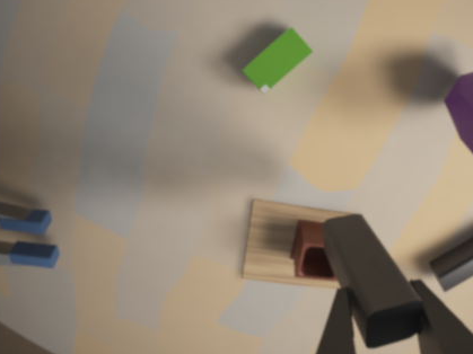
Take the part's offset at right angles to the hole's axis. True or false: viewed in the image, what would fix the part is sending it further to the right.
False
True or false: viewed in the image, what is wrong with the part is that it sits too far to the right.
True
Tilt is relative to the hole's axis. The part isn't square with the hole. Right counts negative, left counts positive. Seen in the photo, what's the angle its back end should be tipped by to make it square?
6.2°
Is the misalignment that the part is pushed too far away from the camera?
No
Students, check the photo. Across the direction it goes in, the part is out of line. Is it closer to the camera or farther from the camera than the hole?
Closer
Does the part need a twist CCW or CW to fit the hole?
It needs a 16.0° twist CW.
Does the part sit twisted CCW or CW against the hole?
It sits twisted 16.0° CCW.
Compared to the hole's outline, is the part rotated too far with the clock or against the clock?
against
